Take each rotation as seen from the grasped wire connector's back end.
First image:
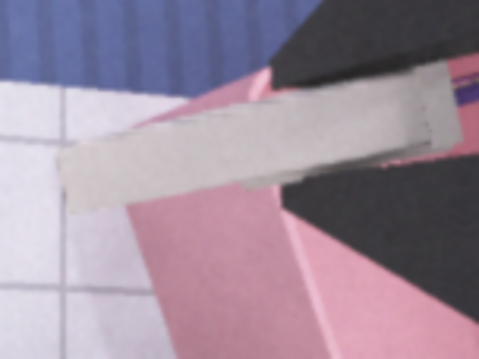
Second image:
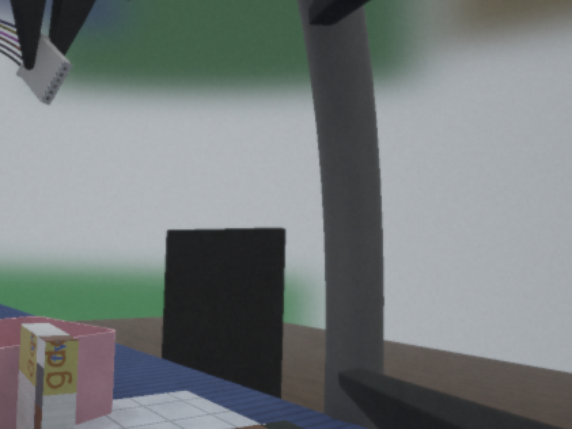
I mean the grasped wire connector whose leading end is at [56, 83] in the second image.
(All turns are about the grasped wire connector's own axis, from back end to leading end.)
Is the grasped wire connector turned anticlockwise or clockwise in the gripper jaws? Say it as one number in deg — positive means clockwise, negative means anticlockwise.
-7
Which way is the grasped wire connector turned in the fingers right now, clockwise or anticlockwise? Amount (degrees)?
Anticlockwise, 7 degrees
